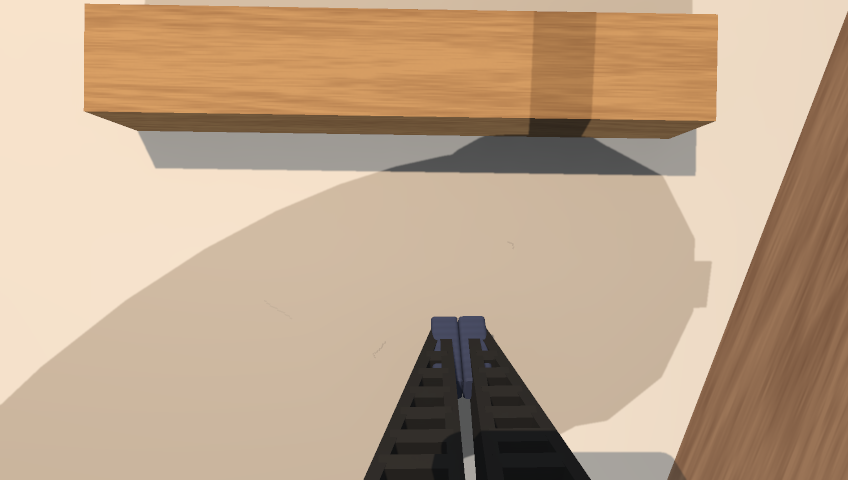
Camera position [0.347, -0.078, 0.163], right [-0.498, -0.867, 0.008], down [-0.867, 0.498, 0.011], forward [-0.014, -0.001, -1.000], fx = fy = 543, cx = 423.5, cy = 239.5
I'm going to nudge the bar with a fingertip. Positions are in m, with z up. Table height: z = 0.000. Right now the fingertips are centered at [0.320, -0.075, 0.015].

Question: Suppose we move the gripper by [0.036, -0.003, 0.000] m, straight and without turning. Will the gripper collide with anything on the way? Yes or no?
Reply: No
